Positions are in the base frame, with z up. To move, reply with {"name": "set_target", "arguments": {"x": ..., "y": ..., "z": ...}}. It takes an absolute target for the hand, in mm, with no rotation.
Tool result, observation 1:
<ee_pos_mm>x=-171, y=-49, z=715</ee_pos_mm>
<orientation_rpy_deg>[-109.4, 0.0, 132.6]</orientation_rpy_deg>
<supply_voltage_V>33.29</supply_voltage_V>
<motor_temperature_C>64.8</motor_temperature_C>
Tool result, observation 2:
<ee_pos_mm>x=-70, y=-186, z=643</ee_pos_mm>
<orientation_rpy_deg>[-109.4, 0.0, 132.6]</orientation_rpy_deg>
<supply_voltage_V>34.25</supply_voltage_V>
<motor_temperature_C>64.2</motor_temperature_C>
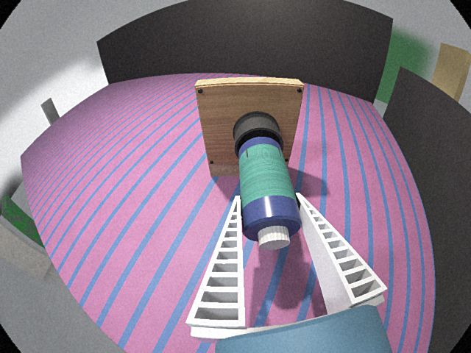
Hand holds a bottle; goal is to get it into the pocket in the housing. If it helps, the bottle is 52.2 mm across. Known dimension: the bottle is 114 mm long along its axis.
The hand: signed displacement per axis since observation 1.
x=101, y=-137, z=-72
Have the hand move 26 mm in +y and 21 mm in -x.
{"name": "set_target", "arguments": {"x": -91, "y": -160, "z": 643}}
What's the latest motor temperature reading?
64.2 C
